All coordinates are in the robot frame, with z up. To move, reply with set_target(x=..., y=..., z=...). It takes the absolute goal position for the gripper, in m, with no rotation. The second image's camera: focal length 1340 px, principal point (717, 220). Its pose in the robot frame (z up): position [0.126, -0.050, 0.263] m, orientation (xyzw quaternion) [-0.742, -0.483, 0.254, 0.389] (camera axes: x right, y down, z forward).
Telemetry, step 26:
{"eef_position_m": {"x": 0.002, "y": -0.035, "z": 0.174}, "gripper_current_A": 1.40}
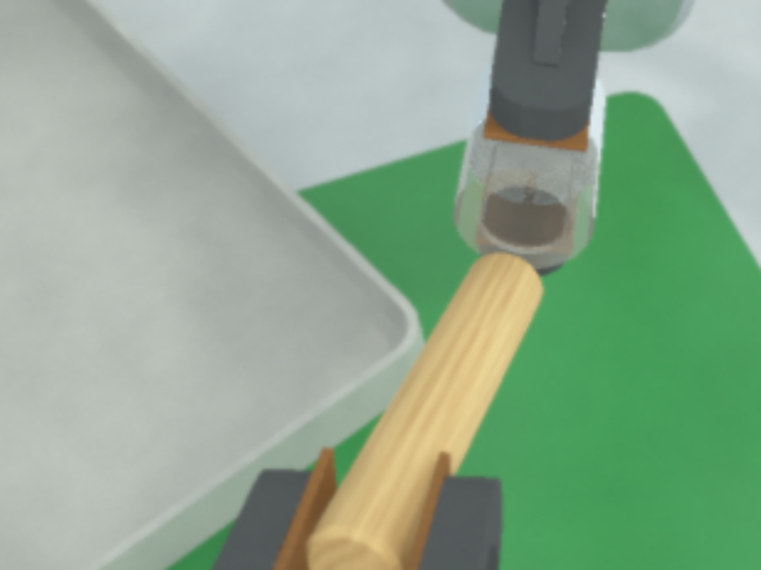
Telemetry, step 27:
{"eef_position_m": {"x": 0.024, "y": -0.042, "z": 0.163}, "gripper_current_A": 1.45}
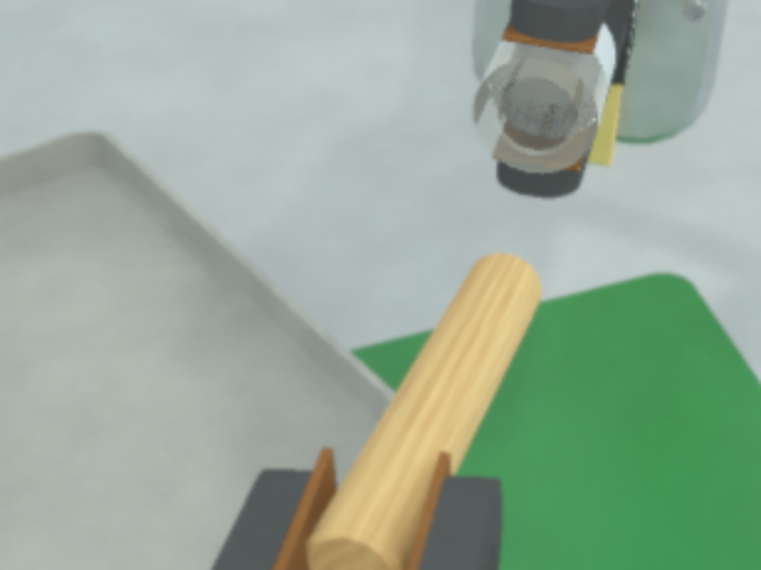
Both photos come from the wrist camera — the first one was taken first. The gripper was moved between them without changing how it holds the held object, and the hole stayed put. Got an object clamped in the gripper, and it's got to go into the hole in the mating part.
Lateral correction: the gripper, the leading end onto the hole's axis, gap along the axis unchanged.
set_target(x=0.023, y=-0.040, z=0.176)
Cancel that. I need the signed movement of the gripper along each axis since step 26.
{"x": 0.022, "y": -0.007, "z": -0.011}
